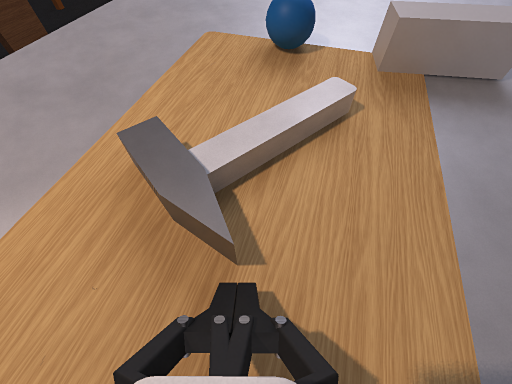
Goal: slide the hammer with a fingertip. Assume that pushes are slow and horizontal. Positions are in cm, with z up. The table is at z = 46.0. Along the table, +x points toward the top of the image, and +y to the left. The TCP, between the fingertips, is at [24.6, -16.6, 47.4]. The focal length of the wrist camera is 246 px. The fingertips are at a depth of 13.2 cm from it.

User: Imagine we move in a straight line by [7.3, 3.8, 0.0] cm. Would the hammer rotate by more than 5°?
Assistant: Yes
